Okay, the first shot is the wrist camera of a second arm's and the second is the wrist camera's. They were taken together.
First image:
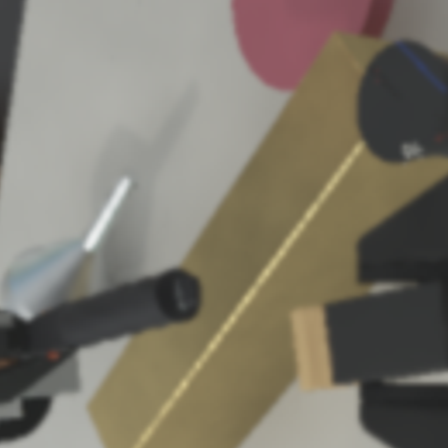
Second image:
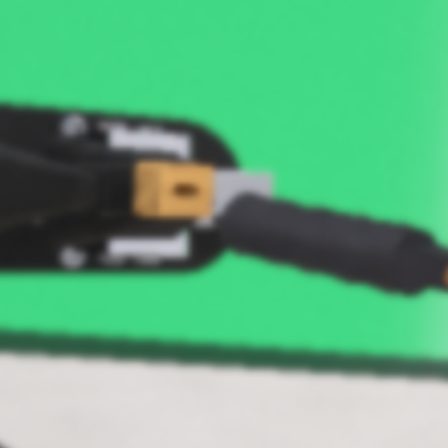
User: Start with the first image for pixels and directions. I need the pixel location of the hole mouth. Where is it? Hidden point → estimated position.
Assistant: [314, 350]
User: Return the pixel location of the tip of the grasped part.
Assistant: [196, 290]
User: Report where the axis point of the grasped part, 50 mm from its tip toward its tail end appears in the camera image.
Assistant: [41, 335]
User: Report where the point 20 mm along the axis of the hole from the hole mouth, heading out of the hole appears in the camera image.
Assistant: [212, 368]
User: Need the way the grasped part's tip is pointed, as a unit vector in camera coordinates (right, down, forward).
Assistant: [0.65, -0.13, -0.75]
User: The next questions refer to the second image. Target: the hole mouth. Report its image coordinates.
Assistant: [186, 190]
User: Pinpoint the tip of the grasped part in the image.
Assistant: [224, 219]
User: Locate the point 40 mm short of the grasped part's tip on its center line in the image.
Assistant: [439, 268]
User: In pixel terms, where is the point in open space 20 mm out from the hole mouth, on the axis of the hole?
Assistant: [270, 193]
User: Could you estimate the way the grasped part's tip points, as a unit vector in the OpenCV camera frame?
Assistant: [-0.72, -0.19, 0.66]
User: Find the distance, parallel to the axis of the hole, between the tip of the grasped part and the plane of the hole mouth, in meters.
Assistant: 0.0258 m
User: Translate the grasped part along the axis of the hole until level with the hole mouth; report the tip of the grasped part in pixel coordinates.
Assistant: [115, 213]
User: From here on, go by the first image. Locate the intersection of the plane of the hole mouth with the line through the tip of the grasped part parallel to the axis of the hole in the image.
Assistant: [322, 257]
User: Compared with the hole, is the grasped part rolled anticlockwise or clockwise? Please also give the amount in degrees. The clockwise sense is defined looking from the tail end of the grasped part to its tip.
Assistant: Unclear from this view: probably between 11° clockwise and 22° anticlockwise. I'd look again from closer, or from another side.
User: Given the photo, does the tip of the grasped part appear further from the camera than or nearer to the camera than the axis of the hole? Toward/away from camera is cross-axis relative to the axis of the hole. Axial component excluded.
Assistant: further
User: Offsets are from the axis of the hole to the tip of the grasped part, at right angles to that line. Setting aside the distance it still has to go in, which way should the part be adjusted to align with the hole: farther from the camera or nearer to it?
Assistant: Nearer
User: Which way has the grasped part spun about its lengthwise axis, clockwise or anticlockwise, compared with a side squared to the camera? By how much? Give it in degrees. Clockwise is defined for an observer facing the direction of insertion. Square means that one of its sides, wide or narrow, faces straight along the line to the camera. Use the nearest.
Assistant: Unclear from this view: probably between 9° anticlockwise and 45° anticlockwise. A closer look or another angle would help.
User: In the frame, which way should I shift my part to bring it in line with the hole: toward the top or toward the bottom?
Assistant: bottom
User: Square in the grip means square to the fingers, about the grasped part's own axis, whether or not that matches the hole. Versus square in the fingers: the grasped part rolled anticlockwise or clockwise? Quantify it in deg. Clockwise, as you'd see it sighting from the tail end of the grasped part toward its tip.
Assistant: Can't tell exactly from this view: probably between 13° clockwise and 21° anticlockwise. I'd look again from closer, or from another side.
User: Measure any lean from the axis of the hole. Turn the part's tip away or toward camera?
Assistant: away
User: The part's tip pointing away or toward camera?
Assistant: toward
